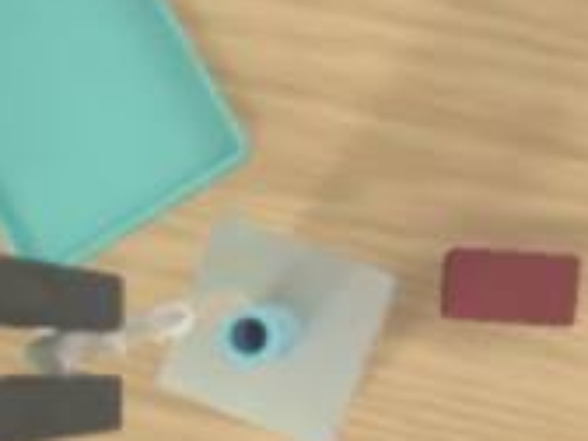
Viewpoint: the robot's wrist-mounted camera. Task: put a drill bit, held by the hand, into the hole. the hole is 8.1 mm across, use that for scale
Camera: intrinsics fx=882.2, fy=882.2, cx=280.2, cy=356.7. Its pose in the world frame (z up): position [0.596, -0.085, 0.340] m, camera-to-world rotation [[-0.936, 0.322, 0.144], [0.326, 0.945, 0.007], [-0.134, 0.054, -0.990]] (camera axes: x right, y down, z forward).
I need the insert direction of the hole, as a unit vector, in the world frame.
[0.00, 0.00, -1.00]
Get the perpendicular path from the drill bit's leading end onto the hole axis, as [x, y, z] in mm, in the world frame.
[1.4, 7.2, 0.0]
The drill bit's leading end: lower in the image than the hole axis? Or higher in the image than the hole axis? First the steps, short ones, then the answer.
Leading end at [236, 300], hole at [248, 336]
Gap along the axis ≈ 8.5 mm
Pushed straight in, it lands at [243, 301]
Its miss has a component of 34.9 px up in the image
Scale that way ≈ 4.79 px/mm
Offset = 34.9 / 4.79 = 7.3 mm
Answer: Higher
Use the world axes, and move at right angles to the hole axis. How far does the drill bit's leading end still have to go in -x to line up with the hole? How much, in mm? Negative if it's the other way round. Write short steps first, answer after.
Move right ≈ 1.1 mm, along [-0.94, 0.33, 0.00]
Move down in the image ≈ 7.3 mm, along [0.33, 0.94, 0.00]
x: 1.1 × -0.94 + 7.3 × 0.33 = 1.4 mm
Answer: -1.4
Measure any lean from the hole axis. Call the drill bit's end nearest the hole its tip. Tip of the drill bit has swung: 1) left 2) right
2
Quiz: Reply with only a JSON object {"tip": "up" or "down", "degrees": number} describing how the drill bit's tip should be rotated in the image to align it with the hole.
{"tip": "down", "degrees": 6}
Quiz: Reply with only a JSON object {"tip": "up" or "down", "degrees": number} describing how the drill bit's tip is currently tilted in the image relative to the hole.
{"tip": "up", "degrees": 6}
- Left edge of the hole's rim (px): [229, 336]
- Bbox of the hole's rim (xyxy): [229, 316, 268, 355]
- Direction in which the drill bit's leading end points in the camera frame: [0.26, -0.16, 0.95]
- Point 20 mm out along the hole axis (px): [230, 339]
